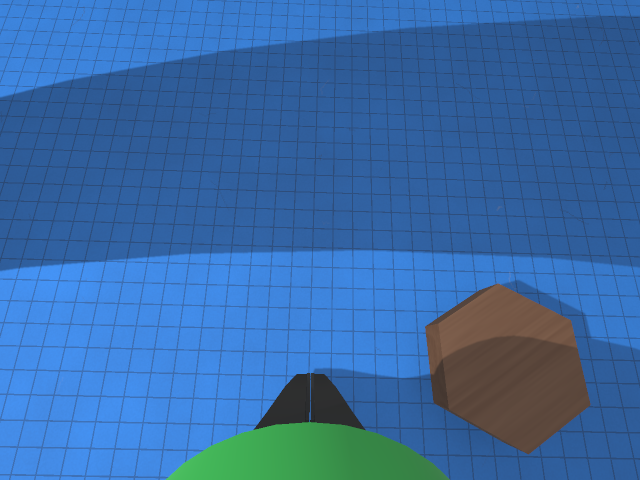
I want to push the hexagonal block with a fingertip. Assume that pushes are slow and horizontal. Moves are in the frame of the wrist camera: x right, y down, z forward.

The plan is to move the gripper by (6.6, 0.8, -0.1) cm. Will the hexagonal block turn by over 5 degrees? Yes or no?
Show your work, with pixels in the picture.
The push goes from (310, 378) to (483, 400).
In the picture, it goes mostly right.
The center of mass is at (501, 362).
The push's line passes below the center of mass.
Pushing right, below the center of mass, turns it counterclockwise.
Answer: Yes

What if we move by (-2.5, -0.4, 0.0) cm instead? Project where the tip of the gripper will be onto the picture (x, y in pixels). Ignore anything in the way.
(245, 366)
